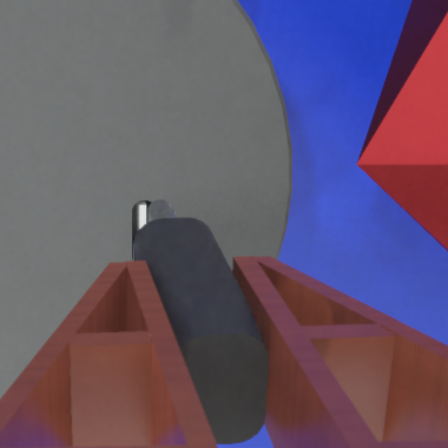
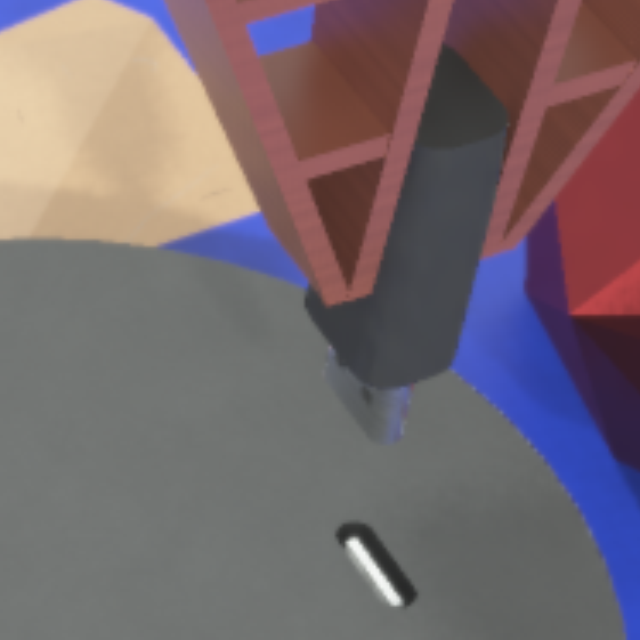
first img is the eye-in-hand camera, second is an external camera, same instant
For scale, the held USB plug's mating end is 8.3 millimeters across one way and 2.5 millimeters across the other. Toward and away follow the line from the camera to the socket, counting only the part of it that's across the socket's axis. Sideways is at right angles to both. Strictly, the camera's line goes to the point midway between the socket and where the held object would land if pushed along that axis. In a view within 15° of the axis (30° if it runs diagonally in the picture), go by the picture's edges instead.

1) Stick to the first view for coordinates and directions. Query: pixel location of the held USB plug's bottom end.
[159, 235]

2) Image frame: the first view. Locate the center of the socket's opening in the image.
[144, 233]

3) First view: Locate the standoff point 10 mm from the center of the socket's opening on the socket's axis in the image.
[158, 273]

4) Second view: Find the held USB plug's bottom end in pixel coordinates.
[362, 405]

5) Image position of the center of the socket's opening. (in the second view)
[376, 564]

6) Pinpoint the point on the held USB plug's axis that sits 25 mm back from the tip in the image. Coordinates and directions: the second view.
[424, 125]

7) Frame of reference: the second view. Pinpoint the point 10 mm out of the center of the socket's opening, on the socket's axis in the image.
[399, 468]

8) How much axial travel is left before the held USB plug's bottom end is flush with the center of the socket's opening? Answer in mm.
11 mm

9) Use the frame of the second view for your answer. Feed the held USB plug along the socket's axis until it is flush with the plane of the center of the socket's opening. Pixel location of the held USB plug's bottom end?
[338, 514]

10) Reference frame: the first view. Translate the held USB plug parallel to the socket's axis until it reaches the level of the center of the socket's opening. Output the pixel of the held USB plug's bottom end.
[142, 192]

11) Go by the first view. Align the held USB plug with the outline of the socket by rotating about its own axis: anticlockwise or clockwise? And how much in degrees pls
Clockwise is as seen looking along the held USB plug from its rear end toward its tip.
0.0 degrees

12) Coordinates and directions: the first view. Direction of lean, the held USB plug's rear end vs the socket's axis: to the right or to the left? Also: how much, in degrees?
0.0 degrees

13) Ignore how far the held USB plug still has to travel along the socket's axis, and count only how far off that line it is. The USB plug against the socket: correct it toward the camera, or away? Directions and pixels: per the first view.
away

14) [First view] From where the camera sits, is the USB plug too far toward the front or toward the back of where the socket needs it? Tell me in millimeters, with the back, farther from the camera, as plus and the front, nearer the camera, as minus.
-5 mm

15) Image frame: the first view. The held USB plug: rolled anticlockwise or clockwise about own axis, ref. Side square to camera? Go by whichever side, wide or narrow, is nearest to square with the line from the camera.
Clockwise

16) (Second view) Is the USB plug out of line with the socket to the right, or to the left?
left

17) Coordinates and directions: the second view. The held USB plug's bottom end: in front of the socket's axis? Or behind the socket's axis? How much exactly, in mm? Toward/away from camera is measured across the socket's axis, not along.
Behind, 4 mm

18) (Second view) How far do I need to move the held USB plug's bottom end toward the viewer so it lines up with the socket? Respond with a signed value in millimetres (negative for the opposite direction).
4
